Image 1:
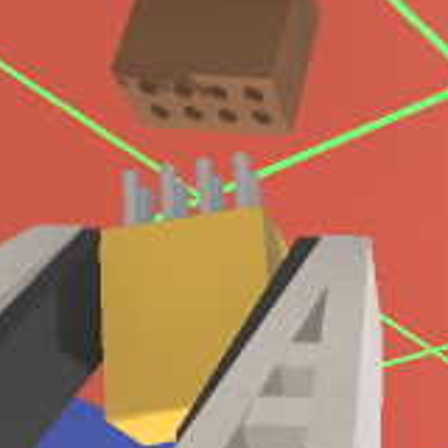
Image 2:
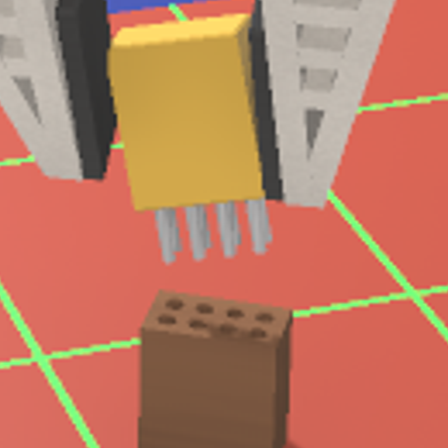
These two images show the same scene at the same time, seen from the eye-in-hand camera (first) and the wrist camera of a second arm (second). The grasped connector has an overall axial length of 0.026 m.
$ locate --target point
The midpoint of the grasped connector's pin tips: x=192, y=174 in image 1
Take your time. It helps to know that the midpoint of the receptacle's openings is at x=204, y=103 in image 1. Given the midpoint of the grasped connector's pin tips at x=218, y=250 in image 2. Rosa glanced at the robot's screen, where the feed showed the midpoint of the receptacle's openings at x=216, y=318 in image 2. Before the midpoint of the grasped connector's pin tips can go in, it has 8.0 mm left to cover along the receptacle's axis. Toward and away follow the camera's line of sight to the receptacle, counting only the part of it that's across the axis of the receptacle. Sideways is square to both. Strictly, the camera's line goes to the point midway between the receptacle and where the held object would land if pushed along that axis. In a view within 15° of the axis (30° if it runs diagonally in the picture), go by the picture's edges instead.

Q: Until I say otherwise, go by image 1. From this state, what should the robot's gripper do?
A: Tilt the grasped connector's tail end 15.9° left, pivoting on its tip. Turn it 2.5° clockwise, as seen from its tail end. Move the grasped connector 0.8 mm left and 0.9 mm towards the camera. Then slide it straight in.
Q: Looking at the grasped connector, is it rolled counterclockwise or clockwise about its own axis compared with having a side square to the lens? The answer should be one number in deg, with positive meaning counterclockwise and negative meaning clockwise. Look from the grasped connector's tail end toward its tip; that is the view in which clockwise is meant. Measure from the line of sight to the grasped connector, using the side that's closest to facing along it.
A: 18.1
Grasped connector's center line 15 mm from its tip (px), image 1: x=201, y=311
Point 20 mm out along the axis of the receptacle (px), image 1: x=154, y=268
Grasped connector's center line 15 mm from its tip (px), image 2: x=194, y=124
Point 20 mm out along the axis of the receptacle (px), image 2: x=221, y=161
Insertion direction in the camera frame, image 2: [-0.02, 0.91, 0.41]
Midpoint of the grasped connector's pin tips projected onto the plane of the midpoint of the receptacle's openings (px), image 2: x=216, y=312
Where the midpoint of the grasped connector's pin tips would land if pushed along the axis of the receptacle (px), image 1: x=210, y=111
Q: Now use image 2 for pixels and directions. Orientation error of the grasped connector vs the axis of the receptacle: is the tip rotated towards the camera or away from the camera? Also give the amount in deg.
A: 11.1° towards
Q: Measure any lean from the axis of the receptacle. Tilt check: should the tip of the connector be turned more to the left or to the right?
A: left
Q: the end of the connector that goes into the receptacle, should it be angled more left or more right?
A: left
